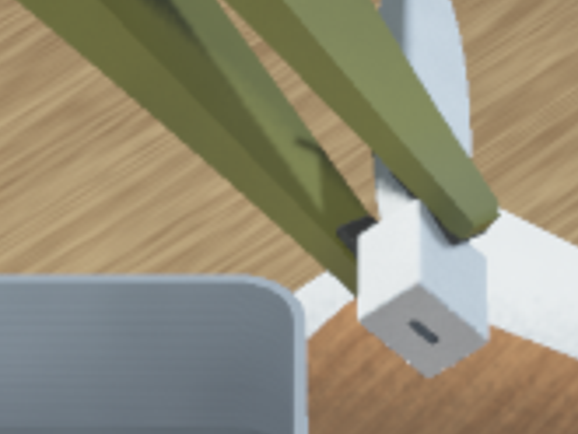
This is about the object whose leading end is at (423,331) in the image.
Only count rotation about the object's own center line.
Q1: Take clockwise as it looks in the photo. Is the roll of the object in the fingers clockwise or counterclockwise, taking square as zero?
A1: clockwise
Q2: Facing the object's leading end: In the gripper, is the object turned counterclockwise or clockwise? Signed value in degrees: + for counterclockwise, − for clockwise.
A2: -14.4
